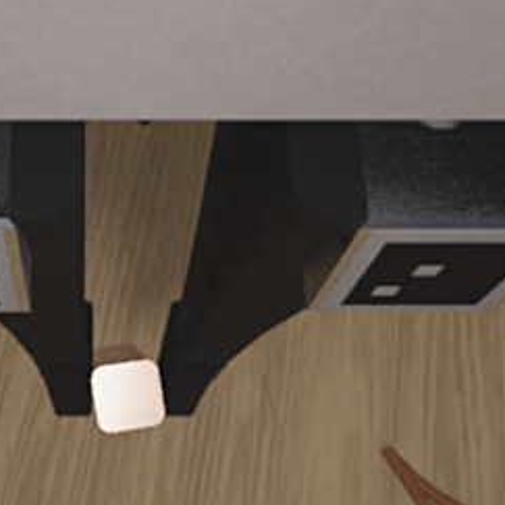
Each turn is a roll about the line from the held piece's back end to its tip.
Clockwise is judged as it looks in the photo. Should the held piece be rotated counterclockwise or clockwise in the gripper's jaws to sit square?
clockwise
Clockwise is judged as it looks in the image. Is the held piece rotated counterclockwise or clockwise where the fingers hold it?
counterclockwise
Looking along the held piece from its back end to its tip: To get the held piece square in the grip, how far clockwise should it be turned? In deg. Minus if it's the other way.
+9
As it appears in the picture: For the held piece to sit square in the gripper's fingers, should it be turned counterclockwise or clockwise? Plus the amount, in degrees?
clockwise, 9 degrees
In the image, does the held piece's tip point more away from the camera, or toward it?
away
